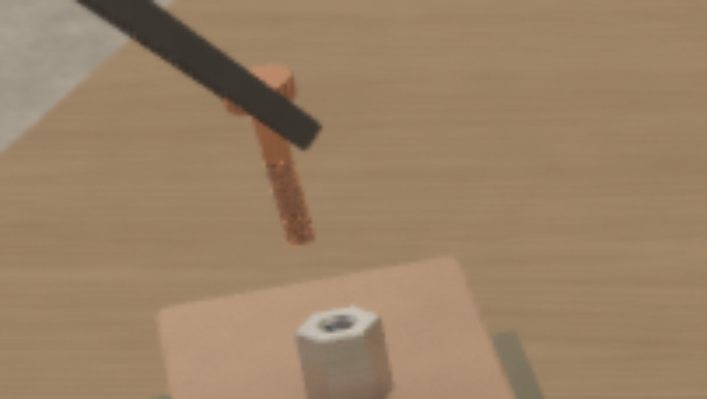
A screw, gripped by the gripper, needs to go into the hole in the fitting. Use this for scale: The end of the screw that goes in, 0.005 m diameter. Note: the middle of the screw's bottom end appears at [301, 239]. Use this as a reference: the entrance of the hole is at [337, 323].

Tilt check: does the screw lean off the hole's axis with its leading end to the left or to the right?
right
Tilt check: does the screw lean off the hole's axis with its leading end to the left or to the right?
right
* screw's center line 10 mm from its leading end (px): [286, 186]
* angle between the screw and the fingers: 37°
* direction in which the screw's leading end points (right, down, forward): [0.15, 0.82, 0.55]
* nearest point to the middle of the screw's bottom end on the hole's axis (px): [321, 236]
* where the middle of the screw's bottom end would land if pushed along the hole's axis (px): [318, 325]
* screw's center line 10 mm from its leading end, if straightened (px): [291, 183]
